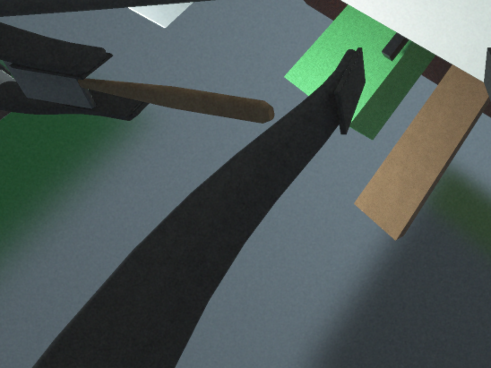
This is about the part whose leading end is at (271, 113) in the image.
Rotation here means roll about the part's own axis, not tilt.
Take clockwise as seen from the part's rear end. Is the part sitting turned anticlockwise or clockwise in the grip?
Anticlockwise

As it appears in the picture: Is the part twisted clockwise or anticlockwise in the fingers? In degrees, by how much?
18° clockwise

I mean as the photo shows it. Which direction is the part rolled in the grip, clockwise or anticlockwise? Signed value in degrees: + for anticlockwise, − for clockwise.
-18

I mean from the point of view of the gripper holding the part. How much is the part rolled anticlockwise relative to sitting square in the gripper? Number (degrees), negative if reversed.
18
